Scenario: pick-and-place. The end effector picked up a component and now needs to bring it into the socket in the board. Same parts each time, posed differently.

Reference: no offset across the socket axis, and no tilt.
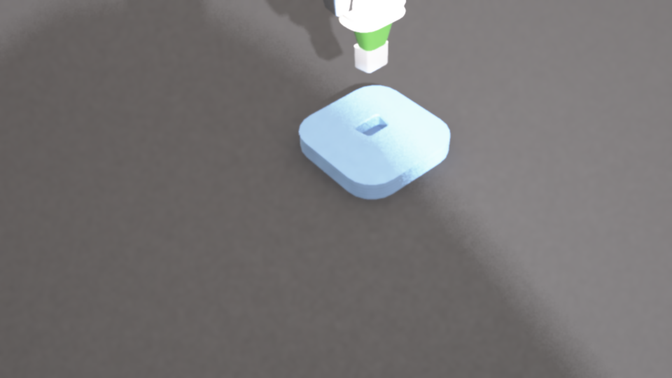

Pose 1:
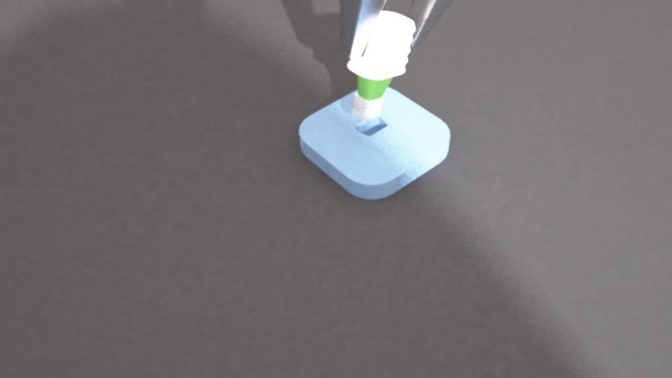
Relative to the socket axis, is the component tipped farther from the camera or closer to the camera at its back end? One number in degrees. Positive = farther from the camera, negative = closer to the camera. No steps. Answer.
11
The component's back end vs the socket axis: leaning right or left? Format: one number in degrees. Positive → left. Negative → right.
-12
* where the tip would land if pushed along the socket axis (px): [366, 126]
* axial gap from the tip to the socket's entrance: 5.8 mm

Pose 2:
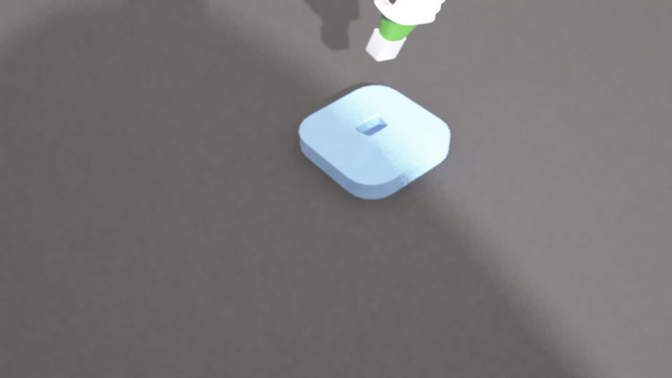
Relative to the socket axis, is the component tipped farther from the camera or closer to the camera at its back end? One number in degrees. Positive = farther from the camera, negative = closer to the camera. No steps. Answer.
-2
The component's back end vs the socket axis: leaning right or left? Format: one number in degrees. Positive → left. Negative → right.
-23
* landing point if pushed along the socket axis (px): [380, 120]
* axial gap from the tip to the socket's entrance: 31.4 mm

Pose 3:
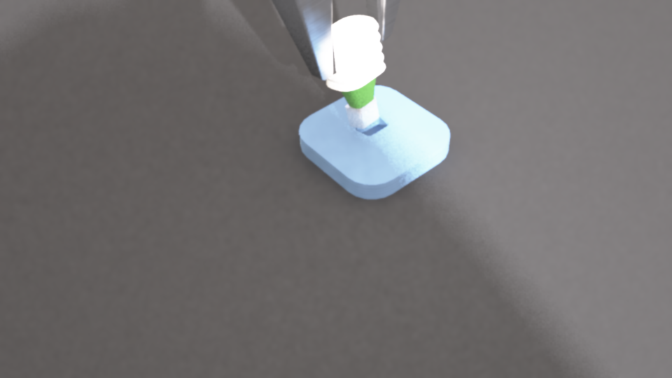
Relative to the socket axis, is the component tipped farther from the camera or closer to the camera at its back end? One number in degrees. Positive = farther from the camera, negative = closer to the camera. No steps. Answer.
7
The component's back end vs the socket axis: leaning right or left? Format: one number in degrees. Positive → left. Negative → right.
9
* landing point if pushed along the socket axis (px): [365, 132]
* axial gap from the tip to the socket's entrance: 6.0 mm

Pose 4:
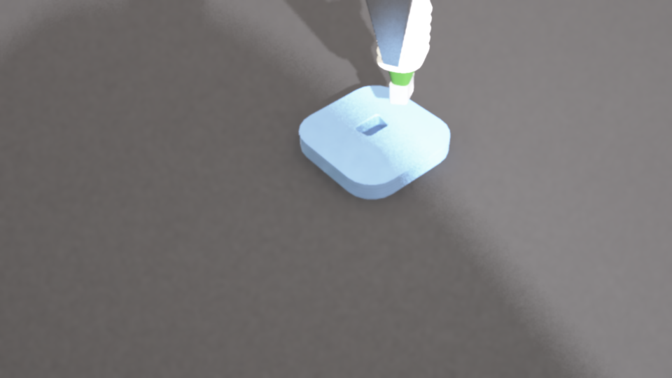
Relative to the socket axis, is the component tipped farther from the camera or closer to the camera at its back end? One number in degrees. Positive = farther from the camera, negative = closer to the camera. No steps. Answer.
-2
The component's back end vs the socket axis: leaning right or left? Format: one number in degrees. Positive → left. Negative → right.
0
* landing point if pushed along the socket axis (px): [400, 116]
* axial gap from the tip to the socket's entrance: 10.4 mm

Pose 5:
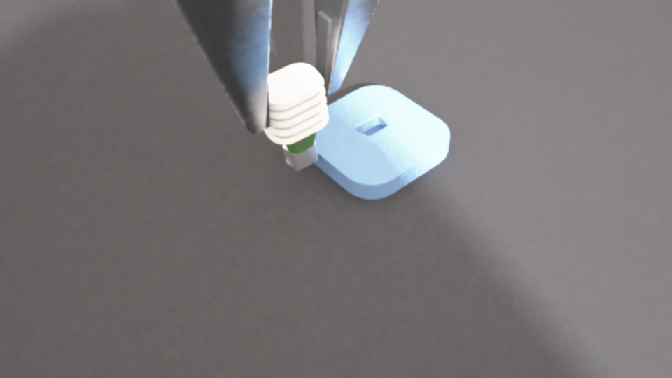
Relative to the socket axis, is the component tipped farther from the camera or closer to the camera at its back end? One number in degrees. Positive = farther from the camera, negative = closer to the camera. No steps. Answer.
-5
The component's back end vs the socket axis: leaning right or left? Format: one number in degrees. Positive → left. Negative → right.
2
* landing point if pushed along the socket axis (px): [303, 161]
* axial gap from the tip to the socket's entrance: 0.7 mm

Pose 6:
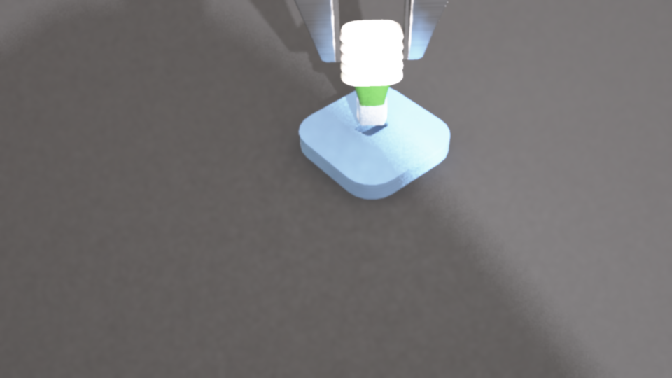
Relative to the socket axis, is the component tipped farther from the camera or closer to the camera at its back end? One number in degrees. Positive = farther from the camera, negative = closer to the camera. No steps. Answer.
8
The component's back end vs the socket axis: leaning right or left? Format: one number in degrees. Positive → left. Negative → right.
0
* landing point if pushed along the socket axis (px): [372, 125]
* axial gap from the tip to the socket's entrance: 2.5 mm
